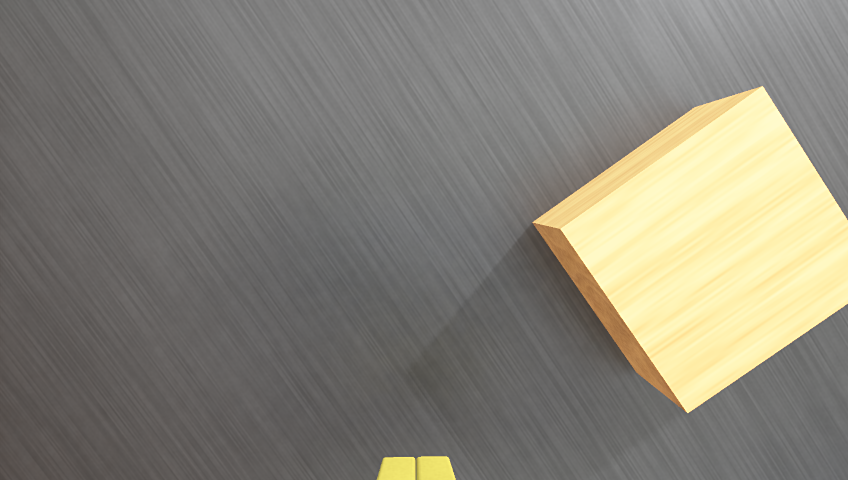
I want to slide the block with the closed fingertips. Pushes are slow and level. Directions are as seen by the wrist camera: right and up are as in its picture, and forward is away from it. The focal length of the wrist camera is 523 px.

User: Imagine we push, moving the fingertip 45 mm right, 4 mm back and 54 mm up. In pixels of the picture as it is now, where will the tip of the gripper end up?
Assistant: (633, 214)

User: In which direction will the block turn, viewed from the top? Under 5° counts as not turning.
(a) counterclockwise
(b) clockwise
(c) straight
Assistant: b

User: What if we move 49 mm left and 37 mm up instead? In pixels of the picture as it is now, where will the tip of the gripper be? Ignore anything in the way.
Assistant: (184, 295)

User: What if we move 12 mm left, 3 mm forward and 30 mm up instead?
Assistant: (360, 322)
